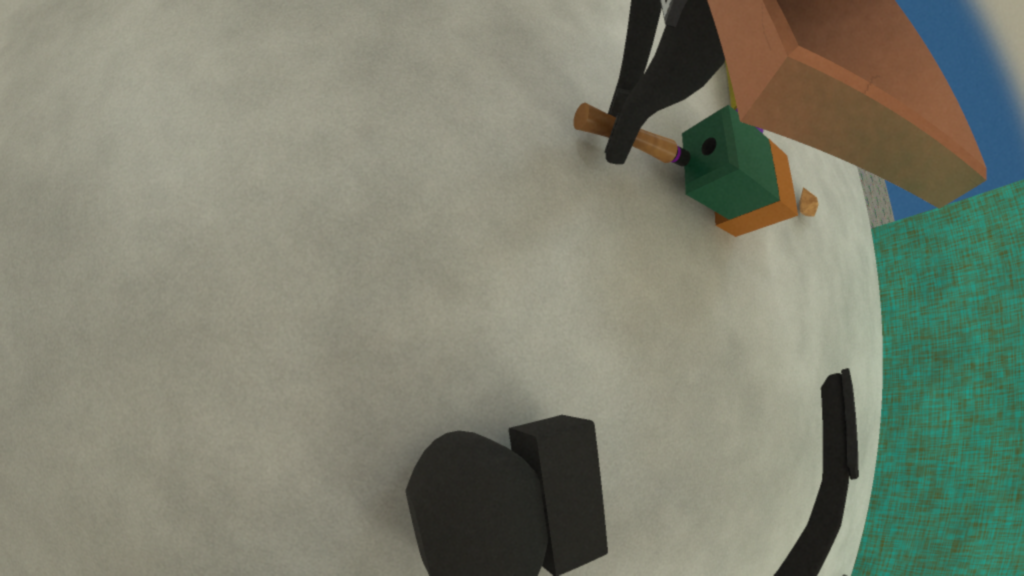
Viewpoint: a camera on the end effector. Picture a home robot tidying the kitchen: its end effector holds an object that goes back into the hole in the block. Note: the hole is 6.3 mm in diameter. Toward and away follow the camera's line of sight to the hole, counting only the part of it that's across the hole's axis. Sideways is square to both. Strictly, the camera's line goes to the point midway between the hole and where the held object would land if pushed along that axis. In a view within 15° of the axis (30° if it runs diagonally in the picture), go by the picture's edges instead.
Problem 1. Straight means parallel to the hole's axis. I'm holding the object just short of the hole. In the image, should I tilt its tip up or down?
Down
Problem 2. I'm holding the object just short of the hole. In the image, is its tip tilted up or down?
Up
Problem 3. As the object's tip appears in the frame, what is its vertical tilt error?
Tip tilted up
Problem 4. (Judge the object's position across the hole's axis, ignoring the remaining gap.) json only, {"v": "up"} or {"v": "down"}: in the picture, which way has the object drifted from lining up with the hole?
{"v": "down"}
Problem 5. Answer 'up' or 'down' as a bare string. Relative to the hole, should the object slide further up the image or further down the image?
up
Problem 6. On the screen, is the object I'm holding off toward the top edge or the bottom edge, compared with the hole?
bottom
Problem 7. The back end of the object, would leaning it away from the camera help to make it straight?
Yes
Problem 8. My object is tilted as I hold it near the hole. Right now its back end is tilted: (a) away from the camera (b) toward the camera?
b
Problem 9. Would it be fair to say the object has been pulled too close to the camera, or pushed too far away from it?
pushed
